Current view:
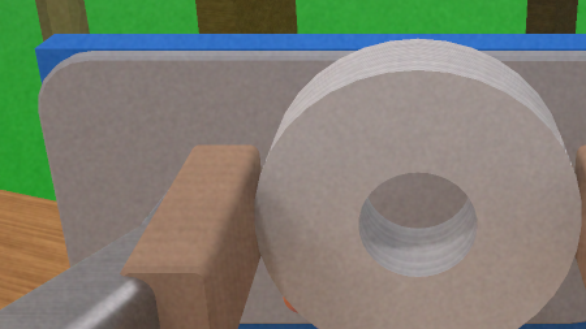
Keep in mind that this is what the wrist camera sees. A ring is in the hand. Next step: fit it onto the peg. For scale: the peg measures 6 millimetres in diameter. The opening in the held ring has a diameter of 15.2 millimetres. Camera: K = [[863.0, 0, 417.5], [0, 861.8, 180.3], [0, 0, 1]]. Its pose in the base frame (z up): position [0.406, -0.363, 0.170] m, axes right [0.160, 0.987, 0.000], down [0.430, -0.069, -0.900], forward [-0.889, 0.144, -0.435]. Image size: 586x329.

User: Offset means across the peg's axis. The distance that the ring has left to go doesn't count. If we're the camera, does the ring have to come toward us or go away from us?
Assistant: away from us

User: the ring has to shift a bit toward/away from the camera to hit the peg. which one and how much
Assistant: away, 23.7 mm

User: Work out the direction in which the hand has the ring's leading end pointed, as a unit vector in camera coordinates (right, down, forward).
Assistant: [0.00, -0.43, 0.90]

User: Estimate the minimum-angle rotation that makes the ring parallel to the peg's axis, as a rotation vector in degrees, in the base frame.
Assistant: [0, 0, 0]

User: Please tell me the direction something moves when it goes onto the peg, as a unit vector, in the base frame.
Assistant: [-0.99, 0.16, 0.00]

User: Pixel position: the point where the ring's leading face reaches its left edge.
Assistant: (270, 162)

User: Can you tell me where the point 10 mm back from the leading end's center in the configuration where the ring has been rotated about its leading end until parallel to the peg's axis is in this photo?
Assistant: (418, 214)

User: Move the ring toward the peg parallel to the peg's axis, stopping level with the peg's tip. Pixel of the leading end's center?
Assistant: (418, 177)

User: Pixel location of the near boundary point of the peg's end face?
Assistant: (302, 294)

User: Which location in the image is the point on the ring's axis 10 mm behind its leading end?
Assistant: (417, 214)

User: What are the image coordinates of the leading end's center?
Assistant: (418, 181)

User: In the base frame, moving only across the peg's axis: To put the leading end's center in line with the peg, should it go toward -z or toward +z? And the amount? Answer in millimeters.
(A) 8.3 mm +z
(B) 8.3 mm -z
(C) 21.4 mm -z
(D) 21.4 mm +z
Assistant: C

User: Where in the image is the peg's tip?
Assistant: (301, 302)

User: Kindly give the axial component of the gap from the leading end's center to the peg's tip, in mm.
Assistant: 1.4 mm
